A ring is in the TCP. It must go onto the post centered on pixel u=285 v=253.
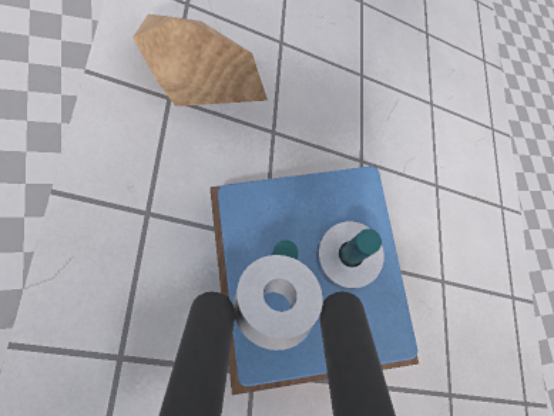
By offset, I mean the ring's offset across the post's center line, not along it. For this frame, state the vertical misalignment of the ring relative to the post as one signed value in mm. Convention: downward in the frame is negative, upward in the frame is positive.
-13.7 mm
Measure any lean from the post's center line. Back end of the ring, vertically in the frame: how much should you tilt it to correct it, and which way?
19.8°, down
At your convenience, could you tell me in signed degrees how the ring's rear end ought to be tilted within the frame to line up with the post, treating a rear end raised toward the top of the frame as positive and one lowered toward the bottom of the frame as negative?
-19.8°
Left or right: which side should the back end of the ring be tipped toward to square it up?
Left
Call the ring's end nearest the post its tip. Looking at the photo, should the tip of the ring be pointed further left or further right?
It should be pointed further right.
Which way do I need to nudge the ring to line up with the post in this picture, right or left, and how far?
Right, 3.1 mm
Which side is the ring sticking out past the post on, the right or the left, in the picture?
left
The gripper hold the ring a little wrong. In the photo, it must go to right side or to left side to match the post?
Right side
